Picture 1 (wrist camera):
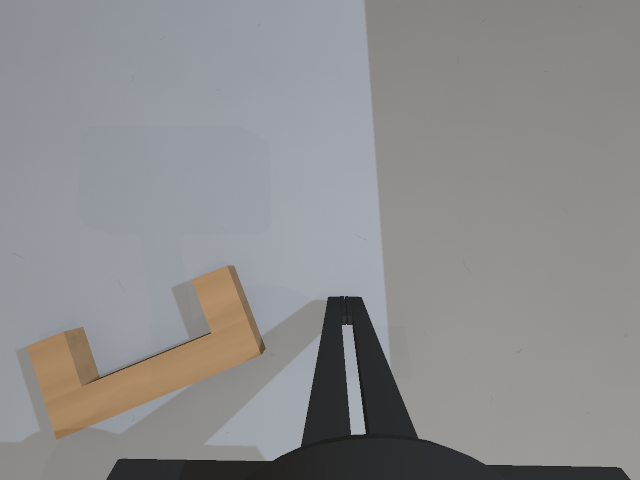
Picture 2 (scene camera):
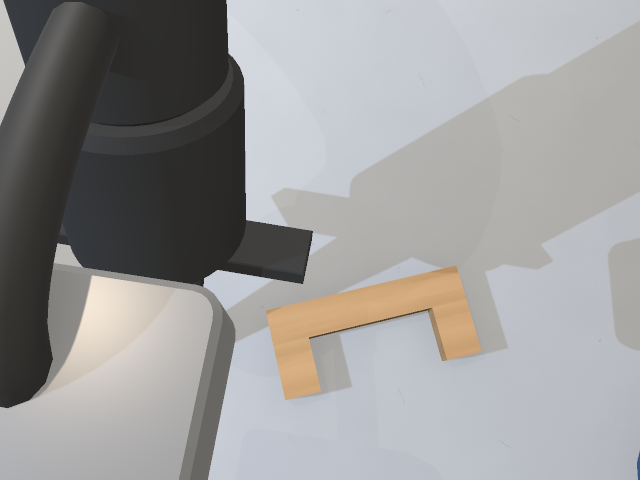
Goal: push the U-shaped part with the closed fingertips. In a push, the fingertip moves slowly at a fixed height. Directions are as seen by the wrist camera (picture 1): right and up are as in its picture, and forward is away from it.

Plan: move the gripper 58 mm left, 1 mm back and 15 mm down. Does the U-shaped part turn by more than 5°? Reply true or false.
false

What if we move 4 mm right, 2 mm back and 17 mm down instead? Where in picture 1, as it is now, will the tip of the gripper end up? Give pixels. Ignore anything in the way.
(354, 338)

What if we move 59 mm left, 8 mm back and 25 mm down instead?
(203, 362)
